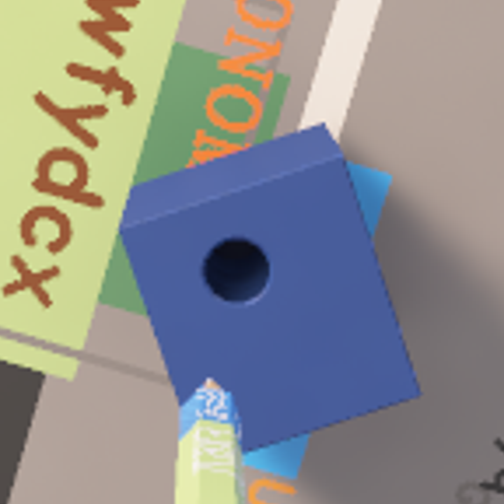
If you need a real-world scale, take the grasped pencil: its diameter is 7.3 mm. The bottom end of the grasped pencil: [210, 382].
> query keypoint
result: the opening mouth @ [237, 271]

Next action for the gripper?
Shift the grasped pencil 3.8 mm right and 9.5 mm up in the image. Then push it straight in.
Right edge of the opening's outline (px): [269, 271]
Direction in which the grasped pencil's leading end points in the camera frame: [0.00, -0.17, 0.99]
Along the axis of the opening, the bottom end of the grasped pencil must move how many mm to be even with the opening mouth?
Hard to tell from nearly end-on: probably 4 to 33 mm. A side view would help.
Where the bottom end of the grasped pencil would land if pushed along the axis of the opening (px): [210, 336]
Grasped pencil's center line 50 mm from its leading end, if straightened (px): [210, 491]
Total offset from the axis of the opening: 10.2 mm
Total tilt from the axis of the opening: 0 deg
